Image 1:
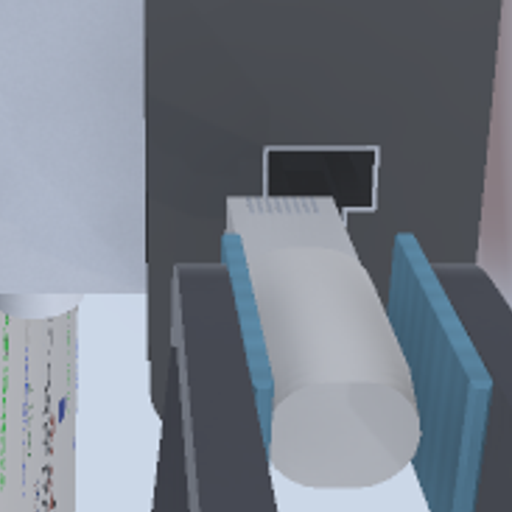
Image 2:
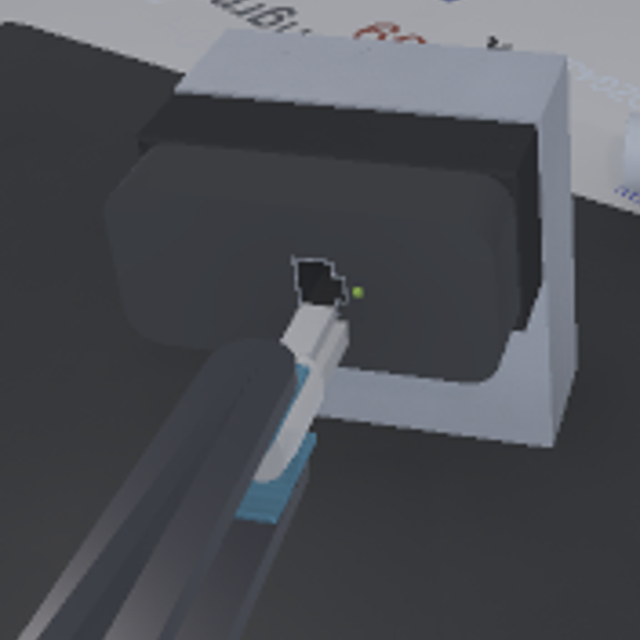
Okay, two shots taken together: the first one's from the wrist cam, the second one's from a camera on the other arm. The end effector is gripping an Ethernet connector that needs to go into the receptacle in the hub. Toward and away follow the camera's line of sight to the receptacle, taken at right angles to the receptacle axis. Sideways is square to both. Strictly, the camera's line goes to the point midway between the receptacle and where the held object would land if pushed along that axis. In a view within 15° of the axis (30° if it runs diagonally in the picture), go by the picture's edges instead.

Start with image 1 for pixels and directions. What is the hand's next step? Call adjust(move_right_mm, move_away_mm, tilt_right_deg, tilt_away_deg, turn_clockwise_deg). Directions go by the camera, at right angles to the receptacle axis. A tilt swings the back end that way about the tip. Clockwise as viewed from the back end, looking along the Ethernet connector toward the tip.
adjust(6.0, -0.9, -2, -2, -1)
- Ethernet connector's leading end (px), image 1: (277, 222)
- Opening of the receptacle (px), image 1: (320, 178)
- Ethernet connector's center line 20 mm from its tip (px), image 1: (309, 327)
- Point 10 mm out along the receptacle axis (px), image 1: (334, 218)
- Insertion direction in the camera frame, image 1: [0.04, -0.30, 0.95]
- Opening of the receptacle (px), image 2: (315, 286)
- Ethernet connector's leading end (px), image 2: (320, 329)
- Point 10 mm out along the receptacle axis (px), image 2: (297, 319)
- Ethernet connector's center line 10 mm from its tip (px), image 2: (303, 362)
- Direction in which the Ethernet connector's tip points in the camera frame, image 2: [0.19, -0.42, 0.88]
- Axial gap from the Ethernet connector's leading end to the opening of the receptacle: 5.8 mm
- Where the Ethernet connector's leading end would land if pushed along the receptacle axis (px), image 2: (331, 310)
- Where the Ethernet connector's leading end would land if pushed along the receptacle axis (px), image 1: (272, 199)
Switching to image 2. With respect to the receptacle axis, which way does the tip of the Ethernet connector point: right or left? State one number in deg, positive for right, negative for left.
0
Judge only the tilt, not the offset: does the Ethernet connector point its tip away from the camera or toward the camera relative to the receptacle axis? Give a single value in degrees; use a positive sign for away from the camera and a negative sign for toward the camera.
3
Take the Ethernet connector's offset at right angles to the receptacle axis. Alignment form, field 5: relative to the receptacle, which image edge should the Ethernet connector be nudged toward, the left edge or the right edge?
Left edge
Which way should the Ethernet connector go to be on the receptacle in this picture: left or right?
left
